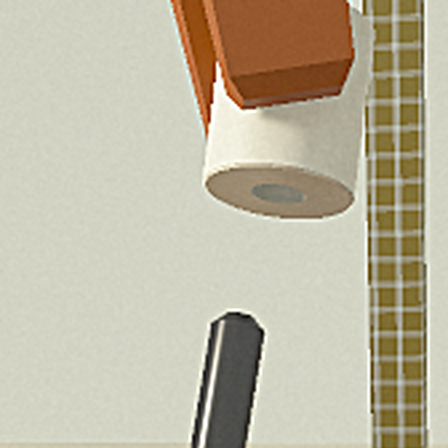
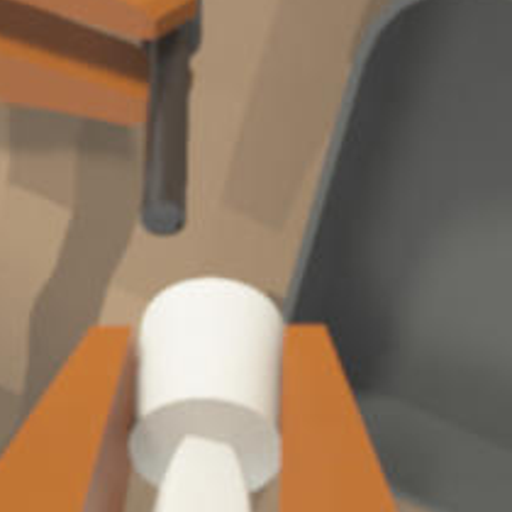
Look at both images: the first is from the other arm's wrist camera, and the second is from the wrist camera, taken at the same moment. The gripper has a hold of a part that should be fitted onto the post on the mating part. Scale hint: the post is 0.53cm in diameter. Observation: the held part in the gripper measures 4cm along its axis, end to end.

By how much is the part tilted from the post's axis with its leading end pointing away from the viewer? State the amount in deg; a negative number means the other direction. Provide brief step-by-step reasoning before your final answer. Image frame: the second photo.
If it were straight, the part would be seen about 46° from end-on
It's seen about 43° from end-on
Its back end leans 46 - 43 = 3° toward the viewer, so its leading end points away from the viewer
Answer: 3

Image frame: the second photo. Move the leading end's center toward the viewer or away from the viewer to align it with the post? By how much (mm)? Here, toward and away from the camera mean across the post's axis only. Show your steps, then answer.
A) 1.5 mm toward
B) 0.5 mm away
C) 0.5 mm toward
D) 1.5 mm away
The second photo: leading end at (213, 331), post at (162, 226)
The first photo: leading end at (278, 194), post at (240, 317)
Let g be the gap along the axis, d the offset away from the second photo's camera, and s the offset to the right in the second photo
s ≈ 5.9 mm
In the second photo it looks 10.9 mm out along the axis: 0.66 g + 0.75 d - 0.02 s = 10.9
In the first photo it looks 12.7 mm out along the axis: 0.96 g + 0.01 d - 0.28 s = 12.7
Solving: g = 14.9 mm, d = 1.5 mm
Answer: A

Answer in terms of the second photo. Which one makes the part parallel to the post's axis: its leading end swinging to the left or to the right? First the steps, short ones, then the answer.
Leading end at (213, 331)
20 mm back along its center line: (204, 470)
If it were straight, that would be at (212, 475)
The difference has a component of 7.7 px to the left
At about 10.09 px/mm, that's 7.7 / 10.09 = 0.8 mm
Its back end leans asin(0.8 / 20) = 2° that way, so its leading end points to the right
Answer: Left

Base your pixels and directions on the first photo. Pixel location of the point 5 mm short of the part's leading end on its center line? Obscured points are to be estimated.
(284, 145)

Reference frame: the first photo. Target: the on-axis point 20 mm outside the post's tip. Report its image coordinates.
(273, 119)

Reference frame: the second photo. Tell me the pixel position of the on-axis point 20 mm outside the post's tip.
(157, 353)

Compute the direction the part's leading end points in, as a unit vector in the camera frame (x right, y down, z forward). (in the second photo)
[0.02, -0.74, 0.67]

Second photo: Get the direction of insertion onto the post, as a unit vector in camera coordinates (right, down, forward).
[-0.02, -0.77, 0.64]

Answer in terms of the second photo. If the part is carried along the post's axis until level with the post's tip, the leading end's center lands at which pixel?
(214, 238)

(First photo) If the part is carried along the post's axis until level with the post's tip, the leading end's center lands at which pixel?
(254, 336)
